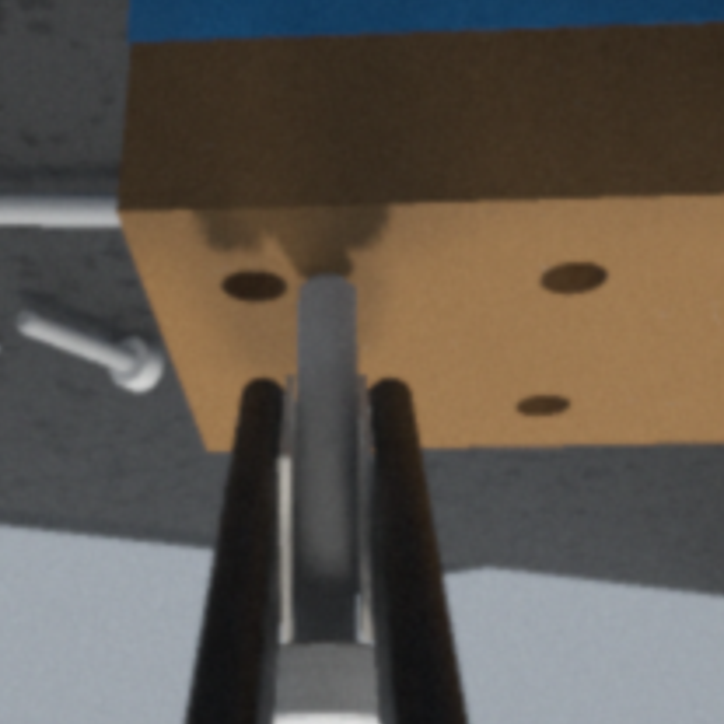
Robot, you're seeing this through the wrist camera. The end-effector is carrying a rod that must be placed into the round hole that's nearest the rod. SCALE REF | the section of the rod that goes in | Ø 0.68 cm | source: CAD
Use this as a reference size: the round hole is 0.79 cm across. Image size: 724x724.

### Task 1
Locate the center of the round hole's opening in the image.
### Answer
(254, 286)
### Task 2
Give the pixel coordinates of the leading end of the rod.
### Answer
(327, 283)
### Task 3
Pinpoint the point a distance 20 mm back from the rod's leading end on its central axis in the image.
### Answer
(326, 446)
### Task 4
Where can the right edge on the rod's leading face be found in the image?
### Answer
(347, 284)
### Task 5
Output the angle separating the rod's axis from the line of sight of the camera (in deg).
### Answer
61
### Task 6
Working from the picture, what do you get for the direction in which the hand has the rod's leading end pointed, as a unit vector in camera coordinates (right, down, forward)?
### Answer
[0.01, -0.90, 0.44]
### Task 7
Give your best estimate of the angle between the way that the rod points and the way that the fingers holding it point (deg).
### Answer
45
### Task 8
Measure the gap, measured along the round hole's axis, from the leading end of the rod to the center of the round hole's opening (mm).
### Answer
1.4
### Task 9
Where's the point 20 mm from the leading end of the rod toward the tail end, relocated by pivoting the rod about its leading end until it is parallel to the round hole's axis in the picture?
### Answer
(327, 446)
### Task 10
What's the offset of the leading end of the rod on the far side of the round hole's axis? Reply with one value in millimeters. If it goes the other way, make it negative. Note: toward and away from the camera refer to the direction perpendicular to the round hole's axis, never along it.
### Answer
-3.5
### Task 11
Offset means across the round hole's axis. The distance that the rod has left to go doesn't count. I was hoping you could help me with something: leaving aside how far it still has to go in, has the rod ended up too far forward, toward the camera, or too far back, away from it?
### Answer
forward
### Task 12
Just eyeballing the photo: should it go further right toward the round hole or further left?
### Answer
It should go further left.
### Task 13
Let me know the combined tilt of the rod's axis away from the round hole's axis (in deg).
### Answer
0
